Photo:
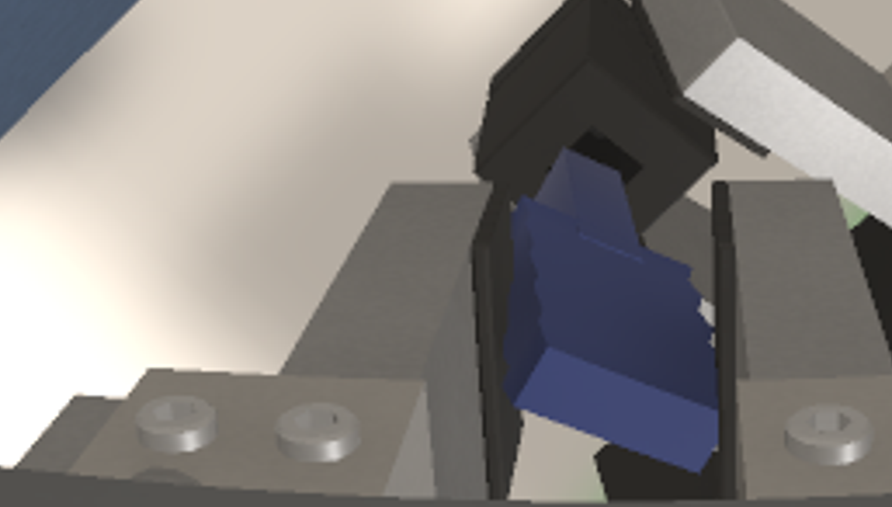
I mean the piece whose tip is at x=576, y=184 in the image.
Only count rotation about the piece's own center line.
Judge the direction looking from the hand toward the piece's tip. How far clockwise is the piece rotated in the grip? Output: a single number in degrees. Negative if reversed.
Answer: 30
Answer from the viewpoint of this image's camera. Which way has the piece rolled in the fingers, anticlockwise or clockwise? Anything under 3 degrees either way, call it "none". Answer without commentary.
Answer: Clockwise
